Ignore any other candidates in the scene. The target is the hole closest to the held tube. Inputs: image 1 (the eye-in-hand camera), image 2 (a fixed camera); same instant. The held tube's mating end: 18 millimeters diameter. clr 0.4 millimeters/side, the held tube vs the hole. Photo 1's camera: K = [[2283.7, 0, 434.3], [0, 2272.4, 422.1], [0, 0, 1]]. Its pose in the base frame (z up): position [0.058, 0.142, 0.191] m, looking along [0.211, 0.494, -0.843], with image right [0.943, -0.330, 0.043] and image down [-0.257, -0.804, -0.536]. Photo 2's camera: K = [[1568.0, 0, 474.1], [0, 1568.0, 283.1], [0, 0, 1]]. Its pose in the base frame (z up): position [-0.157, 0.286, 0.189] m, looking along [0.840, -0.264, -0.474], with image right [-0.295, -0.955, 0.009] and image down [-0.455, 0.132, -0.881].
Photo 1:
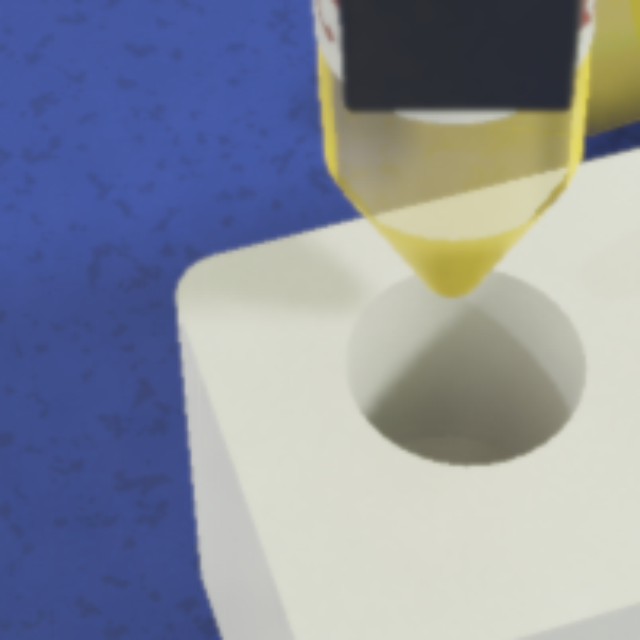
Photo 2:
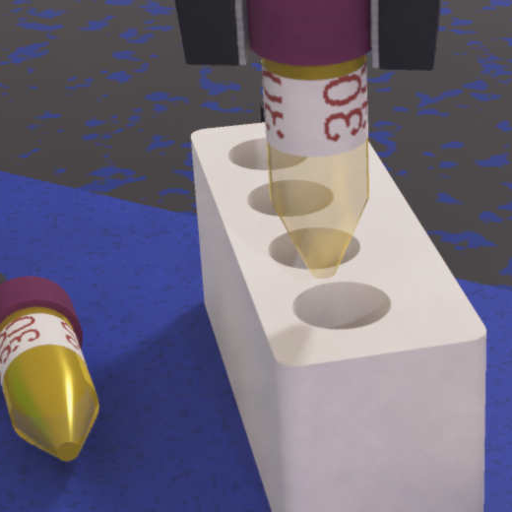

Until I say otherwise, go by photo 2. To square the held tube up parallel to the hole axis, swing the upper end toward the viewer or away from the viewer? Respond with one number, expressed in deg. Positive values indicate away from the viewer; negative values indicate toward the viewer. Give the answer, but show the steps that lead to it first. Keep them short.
If it were straight, the held tube would be seen about 62° from end-on
It's seen about 60° from end-on
Its upper end leans 62 - 60 = 2° toward the viewer, so its tip points away from the viewer
Answer: 2
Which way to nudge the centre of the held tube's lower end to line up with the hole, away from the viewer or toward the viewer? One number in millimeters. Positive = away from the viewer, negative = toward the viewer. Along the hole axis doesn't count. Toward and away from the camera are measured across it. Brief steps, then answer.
Photo 2: tip at (323, 272), hole at (341, 304)
Photo 1: tip at (451, 273), hole at (465, 363)
Let g be the gap along the axis, d the offset away from photo 2's camera, and s the offset to the right in photo 2
s ≈ -3.2 mm
In photo 2 it looks 6.1 mm out along the axis: 0.87 g + 0.48 d = 6.1
In photo 1 it looks -1.7 mm across the axis (right is positive): 0.98 d + 0.22 s = -1.7
Solving: g = 7.6 mm, d = -1.0 mm
Answer: 1.0
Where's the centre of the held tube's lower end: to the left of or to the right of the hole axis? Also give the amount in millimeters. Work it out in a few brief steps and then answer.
Tip at (323, 272), hole at (341, 304)
Gap along the axis ≈ 7.6 mm
Pushed straight in, it lands at (324, 308)
Its miss has a component of 17.2 px to the left
Scale that way ≈ 5.31 px/mm
Offset = 17.2 / 5.31 = 3.2 mm
Answer: 3.2 mm left
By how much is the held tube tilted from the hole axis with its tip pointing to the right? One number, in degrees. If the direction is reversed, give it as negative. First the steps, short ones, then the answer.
Tip at (323, 272)
50 mm back along its center line: (312, 19)
If it were straight, that would be at (312, 14)
The difference has a component of 0.7 px to the left
At about 5.88 px/mm, that's 0.7 / 5.88 = 0.1 mm
Its upper end leans asin(0.1 / 50) = 0° that way
Answer: 0
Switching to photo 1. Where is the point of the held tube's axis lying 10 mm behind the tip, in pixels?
(452, 191)
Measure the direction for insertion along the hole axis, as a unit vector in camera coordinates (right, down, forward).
[-0.04, 0.54, 0.84]
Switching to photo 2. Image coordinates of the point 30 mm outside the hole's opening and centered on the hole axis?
(336, 159)
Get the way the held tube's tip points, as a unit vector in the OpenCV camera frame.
[-0.01, 0.86, 0.51]
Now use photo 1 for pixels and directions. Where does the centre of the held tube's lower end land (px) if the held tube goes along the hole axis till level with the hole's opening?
(446, 330)
